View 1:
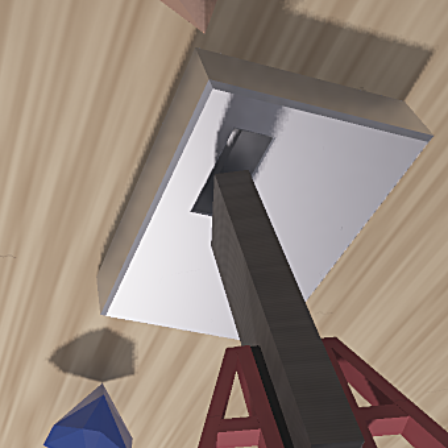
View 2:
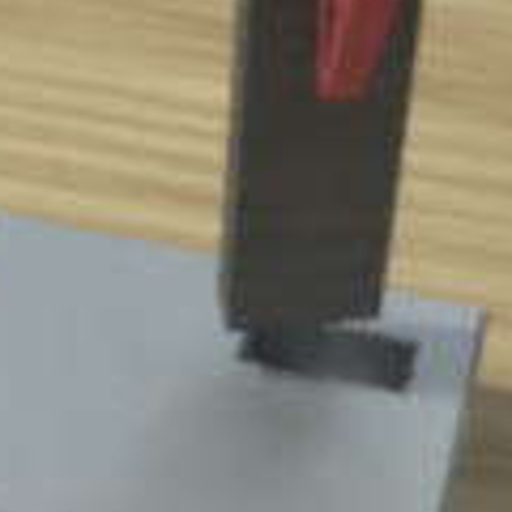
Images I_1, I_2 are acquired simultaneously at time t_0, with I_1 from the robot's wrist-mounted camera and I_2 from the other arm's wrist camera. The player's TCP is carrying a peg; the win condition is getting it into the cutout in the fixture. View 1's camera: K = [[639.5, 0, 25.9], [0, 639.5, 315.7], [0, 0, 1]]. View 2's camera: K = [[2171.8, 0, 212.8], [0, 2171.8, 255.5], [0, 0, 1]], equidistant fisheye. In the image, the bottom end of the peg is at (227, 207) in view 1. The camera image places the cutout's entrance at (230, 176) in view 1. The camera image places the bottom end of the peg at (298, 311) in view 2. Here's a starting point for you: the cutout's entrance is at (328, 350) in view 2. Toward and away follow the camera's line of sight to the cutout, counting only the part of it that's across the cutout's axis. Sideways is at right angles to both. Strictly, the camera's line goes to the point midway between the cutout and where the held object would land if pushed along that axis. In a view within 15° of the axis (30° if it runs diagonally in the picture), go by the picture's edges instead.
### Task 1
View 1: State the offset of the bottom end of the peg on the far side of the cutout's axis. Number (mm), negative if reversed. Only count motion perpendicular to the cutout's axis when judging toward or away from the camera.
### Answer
3.4

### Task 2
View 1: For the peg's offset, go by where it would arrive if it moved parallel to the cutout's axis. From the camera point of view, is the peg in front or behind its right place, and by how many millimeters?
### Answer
Behind, 3.4 mm

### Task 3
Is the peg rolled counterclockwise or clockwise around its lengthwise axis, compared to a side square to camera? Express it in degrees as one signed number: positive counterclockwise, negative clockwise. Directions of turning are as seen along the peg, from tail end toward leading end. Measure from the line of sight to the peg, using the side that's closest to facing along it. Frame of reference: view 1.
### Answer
-18

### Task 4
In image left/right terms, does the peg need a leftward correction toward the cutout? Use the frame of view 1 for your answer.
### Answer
No

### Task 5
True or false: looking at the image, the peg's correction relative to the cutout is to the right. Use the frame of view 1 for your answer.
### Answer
True

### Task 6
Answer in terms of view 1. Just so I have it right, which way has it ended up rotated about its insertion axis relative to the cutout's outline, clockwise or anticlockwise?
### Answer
Anticlockwise

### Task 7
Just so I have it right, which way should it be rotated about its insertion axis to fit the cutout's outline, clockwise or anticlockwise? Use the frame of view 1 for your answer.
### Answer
Clockwise
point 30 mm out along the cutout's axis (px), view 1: (263, 260)
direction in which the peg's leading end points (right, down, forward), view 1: [0.01, -0.71, 0.70]
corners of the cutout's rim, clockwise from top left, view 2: (253, 309), (417, 342), (405, 392), (237, 358)
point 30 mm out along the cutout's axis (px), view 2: (348, 180)
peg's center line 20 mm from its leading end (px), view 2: (309, 197)
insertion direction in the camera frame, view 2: [-0.04, 0.72, 0.69]
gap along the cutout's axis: 6.0 mm
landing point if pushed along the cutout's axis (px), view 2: (294, 343)
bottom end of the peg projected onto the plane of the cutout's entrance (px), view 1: (222, 192)
